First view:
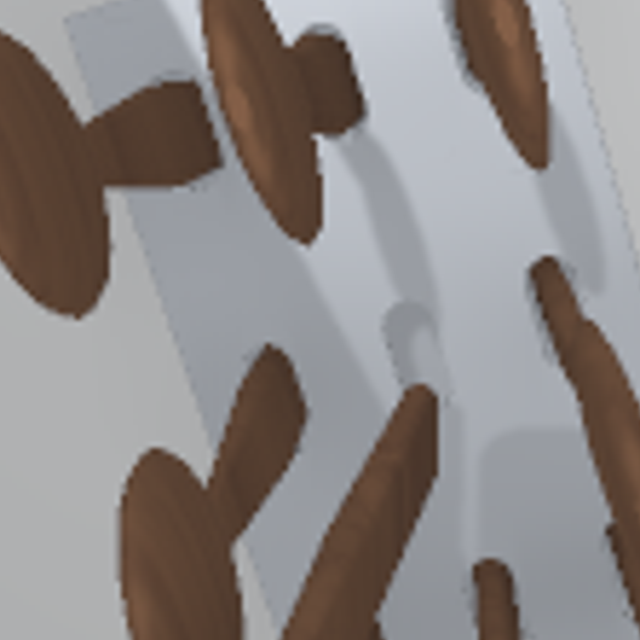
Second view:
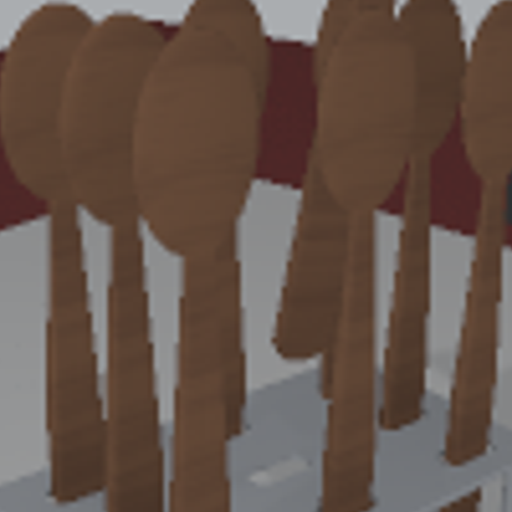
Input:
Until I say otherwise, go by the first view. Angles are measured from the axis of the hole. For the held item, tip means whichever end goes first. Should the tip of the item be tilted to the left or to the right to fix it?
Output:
The tip should be tilted to the left.
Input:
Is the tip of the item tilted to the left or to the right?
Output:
The tip is tilted to the right.
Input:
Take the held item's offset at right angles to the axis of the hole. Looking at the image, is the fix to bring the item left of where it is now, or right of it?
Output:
The fix is to bring it left.
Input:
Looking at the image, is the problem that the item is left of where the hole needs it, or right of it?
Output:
It's right of it.
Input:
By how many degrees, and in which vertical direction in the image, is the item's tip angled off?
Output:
6° up
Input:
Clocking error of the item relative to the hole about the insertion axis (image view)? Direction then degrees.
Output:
CW 17 deg
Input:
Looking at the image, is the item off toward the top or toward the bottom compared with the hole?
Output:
It's off toward the bottom of the image.
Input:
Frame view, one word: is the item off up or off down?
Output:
down
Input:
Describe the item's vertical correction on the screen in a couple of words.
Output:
Move it up
